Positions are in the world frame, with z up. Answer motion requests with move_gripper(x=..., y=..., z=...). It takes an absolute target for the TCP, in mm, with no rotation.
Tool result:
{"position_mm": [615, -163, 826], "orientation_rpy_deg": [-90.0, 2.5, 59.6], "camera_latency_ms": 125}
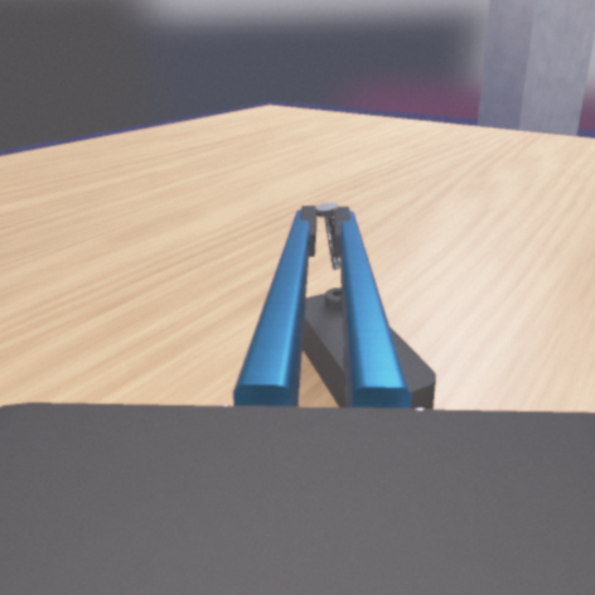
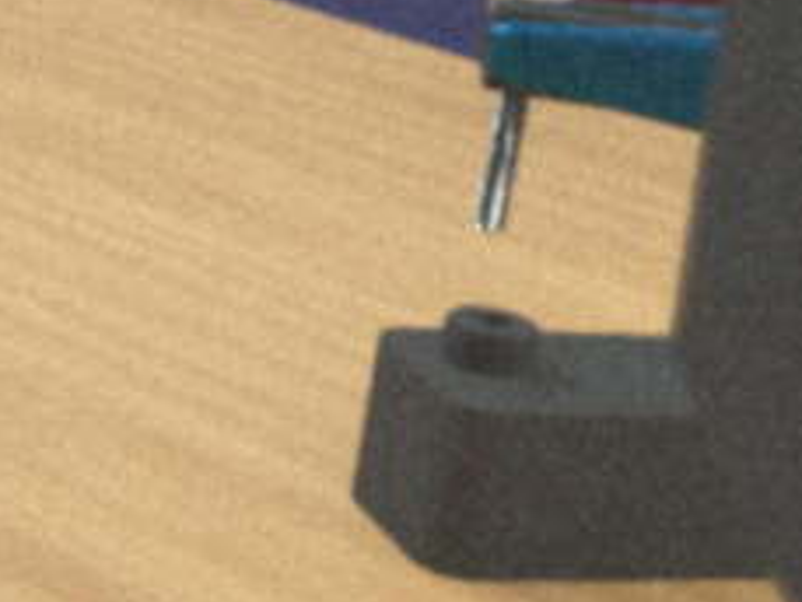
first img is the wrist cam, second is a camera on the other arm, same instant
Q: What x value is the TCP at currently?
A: 615 mm
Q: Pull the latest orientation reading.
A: [-90.0, 2.5, 59.6]
